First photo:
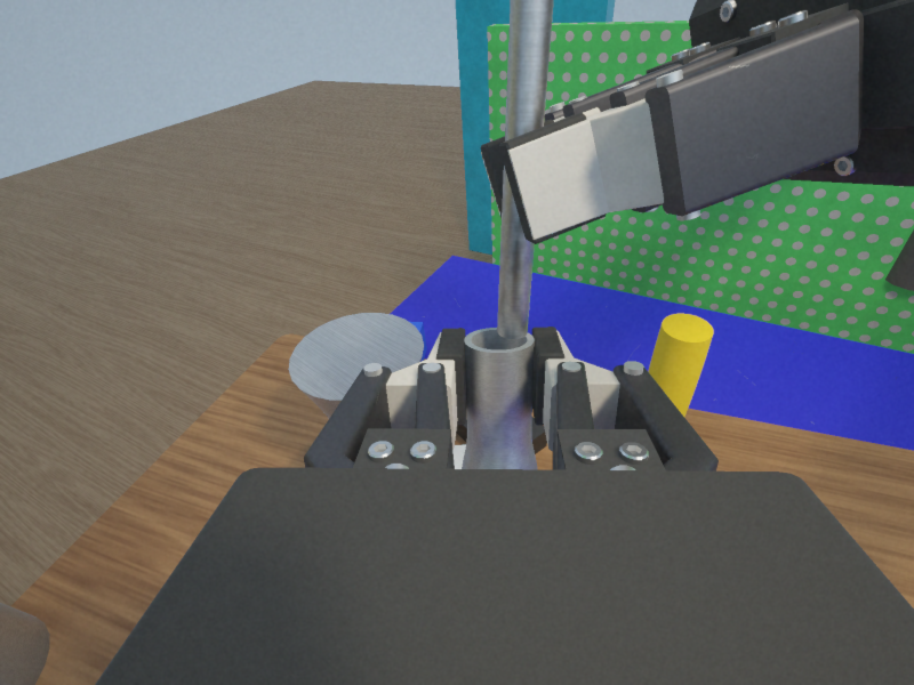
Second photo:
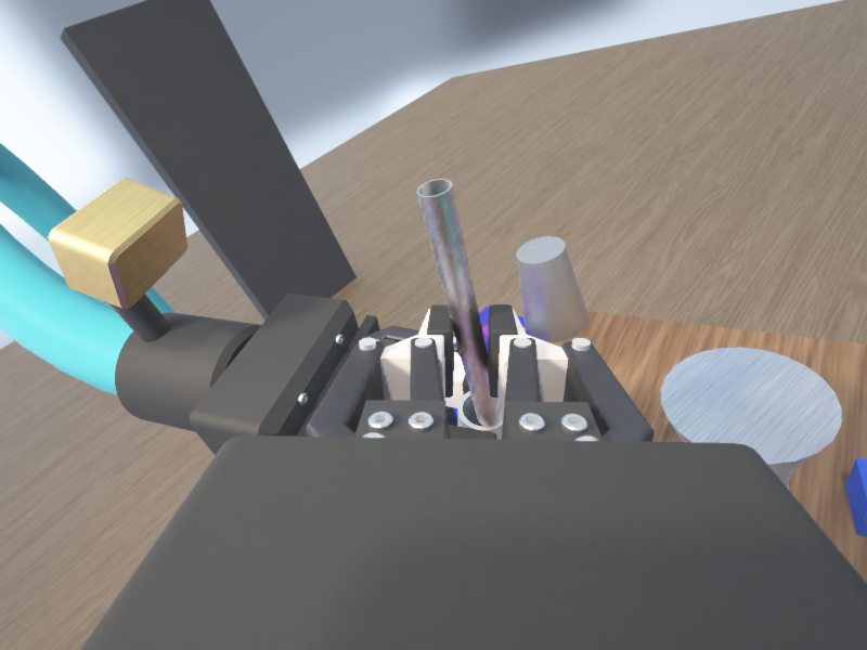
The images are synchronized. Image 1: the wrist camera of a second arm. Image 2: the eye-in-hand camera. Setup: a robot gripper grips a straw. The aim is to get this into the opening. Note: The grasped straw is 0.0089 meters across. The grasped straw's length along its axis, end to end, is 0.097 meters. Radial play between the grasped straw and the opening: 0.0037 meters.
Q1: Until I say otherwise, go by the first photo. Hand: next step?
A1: Swing the straw's back end 2° left and 10° away from the camera, pivoting on its leading end. Shift the straw 4 mm left and 3 mm toward the camera. Then slide it straight in.
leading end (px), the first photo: (512, 331)
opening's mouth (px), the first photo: (498, 339)
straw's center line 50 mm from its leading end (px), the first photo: (522, 152)
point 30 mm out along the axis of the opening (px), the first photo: (498, 235)
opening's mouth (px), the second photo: (483, 408)
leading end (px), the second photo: (488, 416)
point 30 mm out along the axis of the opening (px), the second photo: (485, 358)
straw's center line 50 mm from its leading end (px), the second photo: (466, 324)
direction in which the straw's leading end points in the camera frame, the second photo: [0.22, 0.71, 0.67]
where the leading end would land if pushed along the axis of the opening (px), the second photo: (488, 418)
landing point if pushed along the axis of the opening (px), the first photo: (512, 335)
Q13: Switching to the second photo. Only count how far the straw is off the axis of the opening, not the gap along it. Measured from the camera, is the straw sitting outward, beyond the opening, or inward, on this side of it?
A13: Inward
